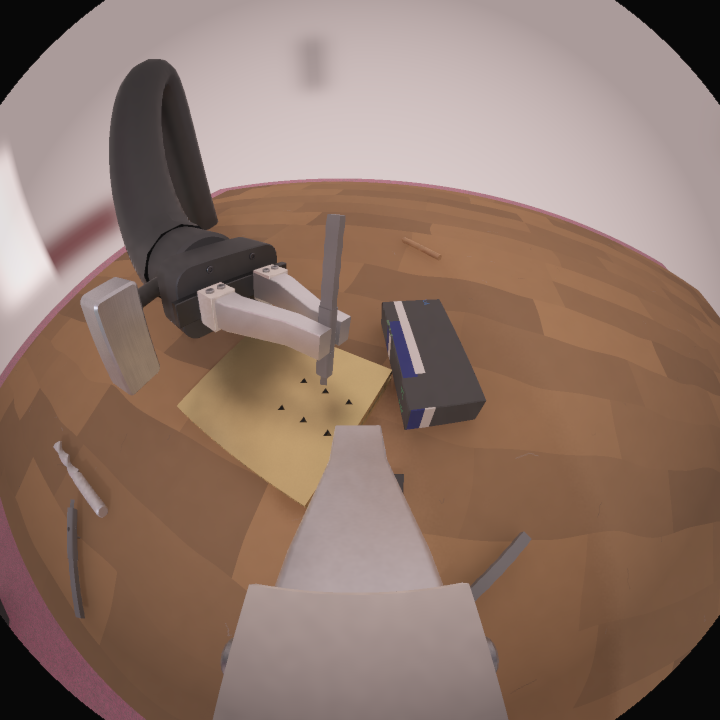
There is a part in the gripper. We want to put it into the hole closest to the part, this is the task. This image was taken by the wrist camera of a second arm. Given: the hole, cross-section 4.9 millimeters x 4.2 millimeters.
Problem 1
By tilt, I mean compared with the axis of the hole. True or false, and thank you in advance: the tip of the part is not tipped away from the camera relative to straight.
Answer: True

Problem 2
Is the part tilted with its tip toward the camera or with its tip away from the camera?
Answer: It's tilted 13° with its tip toward the camera.

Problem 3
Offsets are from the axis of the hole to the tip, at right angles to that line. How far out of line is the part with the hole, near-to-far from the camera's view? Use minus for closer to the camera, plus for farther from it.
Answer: -3.3 mm

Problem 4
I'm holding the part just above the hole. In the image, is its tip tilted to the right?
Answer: No

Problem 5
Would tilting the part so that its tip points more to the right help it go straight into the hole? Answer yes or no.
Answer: yes

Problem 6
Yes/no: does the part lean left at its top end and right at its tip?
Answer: no
